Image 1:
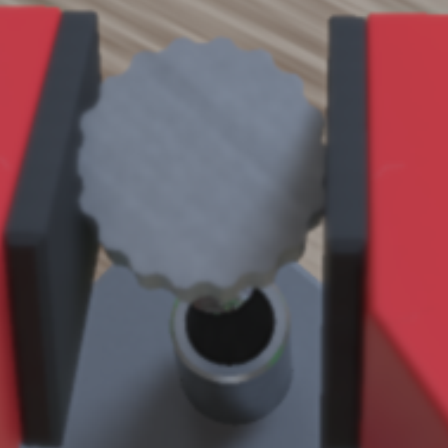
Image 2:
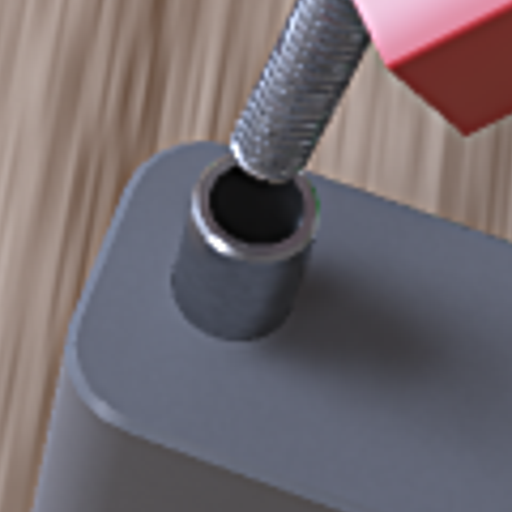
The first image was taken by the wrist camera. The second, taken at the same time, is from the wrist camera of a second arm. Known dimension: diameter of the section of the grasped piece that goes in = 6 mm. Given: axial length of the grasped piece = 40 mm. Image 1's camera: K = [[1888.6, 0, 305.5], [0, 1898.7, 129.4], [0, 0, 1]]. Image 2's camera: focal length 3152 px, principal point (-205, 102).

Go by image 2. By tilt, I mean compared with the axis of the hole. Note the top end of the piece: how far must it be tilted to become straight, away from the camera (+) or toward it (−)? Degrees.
-7.5°
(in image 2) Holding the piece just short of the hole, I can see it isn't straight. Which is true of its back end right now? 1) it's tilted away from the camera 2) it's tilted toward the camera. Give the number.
1
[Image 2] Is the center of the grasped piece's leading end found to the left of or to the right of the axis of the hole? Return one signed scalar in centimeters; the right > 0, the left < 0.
0.0
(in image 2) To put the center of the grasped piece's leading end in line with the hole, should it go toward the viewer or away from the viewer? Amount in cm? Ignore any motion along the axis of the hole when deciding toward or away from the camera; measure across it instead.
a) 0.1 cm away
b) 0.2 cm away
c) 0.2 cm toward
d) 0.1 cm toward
a
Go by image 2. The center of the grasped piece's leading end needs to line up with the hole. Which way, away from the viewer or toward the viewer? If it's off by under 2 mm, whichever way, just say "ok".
ok
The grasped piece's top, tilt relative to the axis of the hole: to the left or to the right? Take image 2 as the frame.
right
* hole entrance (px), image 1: (230, 322)
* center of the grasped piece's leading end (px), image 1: (217, 275)
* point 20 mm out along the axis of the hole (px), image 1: (218, 234)
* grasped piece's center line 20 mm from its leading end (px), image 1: (211, 226)
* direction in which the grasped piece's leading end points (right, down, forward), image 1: [-0.03, 0.24, 0.97]
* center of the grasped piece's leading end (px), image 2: (268, 150)
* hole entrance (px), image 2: (256, 203)
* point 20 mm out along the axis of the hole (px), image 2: (297, 61)
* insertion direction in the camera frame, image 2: [-0.02, 0.53, 0.85]
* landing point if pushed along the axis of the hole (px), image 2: (251, 213)
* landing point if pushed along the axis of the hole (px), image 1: (222, 313)
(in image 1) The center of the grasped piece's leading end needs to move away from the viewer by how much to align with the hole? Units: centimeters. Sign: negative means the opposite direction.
-0.1
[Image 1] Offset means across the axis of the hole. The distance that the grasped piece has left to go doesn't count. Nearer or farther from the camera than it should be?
farther
